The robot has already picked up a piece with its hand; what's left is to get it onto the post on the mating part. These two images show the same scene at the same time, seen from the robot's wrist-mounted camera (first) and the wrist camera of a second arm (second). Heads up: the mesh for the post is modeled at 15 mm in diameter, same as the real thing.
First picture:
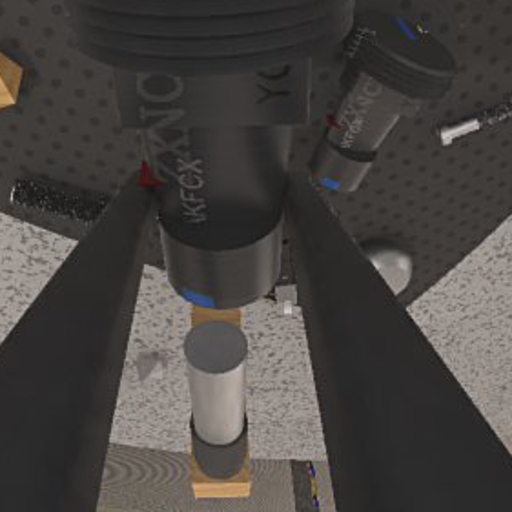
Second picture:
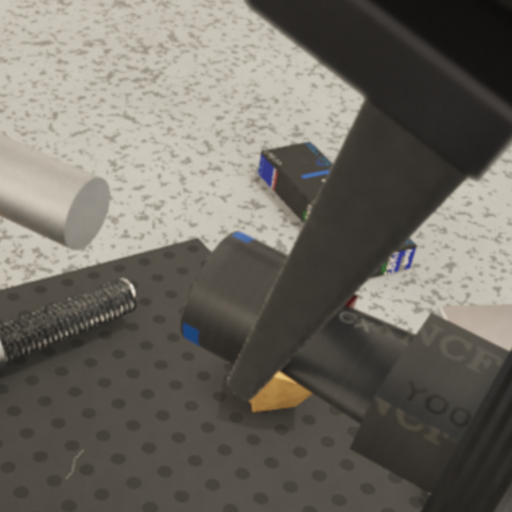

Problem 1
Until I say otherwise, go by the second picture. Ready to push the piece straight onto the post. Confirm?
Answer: No. Tilt the piece's back end 3° toward the top of the picture and 5° to the near side, pivoting on its leading end. Move the piece 2.4 mm toward the top of the picture and 0.6 mm to the far side. Then guide it straight on.
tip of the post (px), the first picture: (215, 345)
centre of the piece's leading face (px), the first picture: (223, 266)
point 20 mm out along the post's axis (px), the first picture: (213, 299)
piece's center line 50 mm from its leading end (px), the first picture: (210, 17)
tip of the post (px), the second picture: (87, 214)
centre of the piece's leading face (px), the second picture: (211, 284)
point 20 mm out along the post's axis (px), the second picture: (175, 253)
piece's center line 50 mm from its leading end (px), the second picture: (466, 417)
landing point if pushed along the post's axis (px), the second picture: (81, 225)
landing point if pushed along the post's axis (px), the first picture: (224, 340)

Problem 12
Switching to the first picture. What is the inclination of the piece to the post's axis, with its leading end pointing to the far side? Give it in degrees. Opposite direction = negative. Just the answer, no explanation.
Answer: -5
